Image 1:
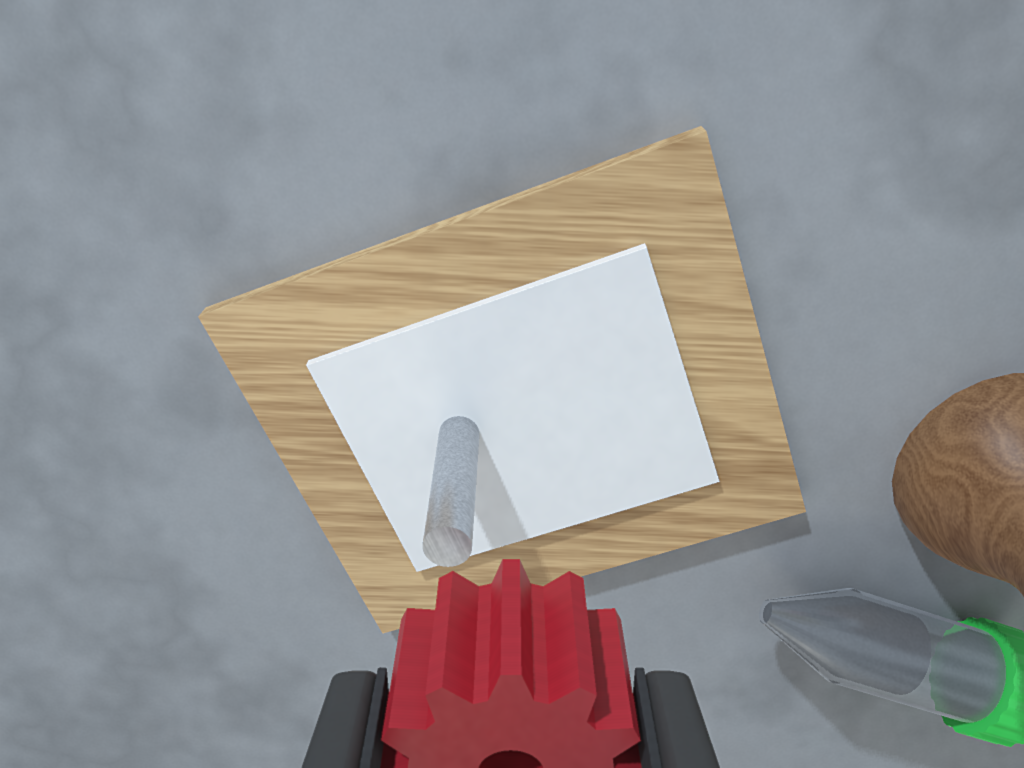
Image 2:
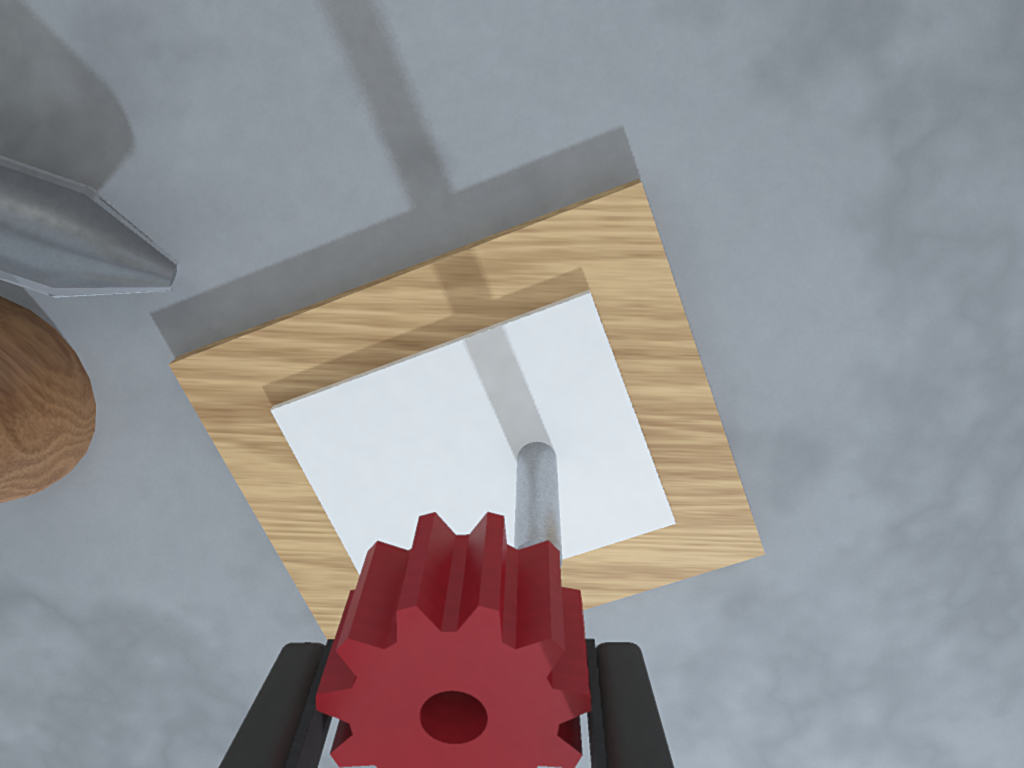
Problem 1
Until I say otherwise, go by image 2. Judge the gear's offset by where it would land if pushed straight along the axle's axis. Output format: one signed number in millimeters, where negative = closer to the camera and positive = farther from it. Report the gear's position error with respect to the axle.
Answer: -4
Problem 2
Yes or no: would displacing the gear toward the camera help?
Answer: No
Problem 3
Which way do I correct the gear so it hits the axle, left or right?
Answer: right
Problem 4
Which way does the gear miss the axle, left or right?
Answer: left
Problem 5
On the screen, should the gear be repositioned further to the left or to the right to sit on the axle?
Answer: It should be repositioned further to the right.
